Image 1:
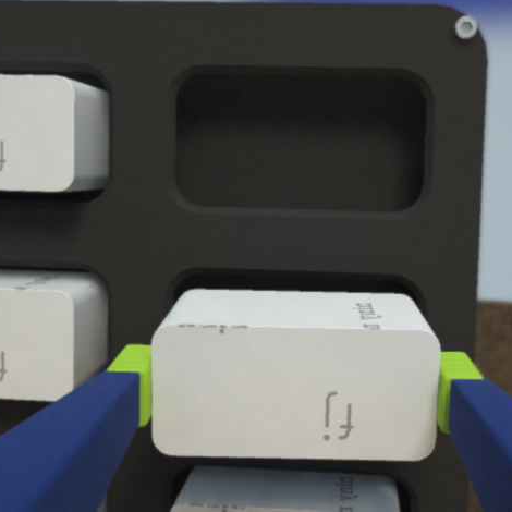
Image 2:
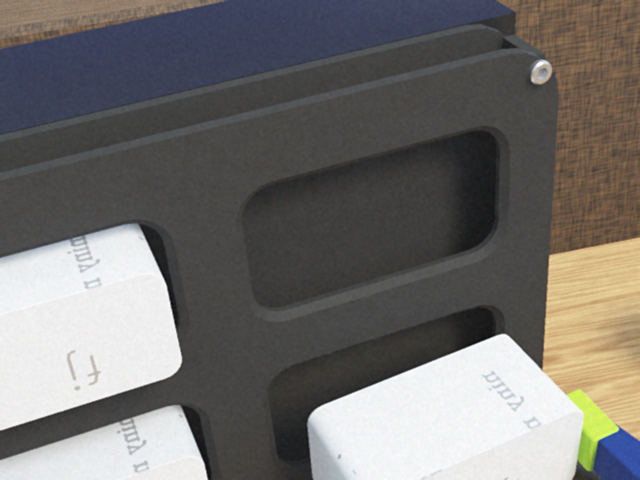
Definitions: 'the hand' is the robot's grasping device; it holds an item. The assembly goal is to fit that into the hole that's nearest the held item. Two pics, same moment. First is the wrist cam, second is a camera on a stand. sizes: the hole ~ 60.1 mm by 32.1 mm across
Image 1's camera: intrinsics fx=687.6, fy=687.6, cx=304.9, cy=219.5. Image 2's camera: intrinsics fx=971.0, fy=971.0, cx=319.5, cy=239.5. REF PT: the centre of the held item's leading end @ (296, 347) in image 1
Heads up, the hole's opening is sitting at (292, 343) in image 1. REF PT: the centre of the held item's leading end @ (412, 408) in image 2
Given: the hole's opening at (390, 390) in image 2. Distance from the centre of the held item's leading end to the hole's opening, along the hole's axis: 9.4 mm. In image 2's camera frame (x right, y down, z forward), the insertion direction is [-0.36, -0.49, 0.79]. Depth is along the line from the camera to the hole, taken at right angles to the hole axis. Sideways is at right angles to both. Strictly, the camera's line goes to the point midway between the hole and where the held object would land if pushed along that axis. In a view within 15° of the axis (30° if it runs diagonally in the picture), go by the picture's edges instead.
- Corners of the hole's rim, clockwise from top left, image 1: (171, 273), (420, 282), (415, 414), (169, 402)
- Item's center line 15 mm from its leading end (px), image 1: (295, 369)
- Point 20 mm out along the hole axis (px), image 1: (285, 366)
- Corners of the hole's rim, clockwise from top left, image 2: (267, 379), (499, 303), (497, 400), (281, 476)
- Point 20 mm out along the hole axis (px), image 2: (427, 444)
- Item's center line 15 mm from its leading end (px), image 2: (446, 451)
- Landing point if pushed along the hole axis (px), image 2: (395, 383)
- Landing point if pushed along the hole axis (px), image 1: (299, 337)
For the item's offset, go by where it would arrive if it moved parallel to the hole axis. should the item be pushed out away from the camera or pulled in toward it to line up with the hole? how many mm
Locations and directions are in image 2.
pushed out away from the camera, 0.9 mm
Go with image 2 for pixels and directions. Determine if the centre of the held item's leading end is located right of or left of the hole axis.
Right
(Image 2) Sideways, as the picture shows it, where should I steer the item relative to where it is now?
Further left
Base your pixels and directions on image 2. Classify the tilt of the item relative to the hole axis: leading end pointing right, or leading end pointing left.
Left
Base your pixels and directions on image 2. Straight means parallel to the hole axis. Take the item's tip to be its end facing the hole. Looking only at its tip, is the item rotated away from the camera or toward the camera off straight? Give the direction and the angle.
Toward the camera, 5°
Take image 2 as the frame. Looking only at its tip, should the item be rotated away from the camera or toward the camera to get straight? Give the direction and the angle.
Away from the camera, 5°
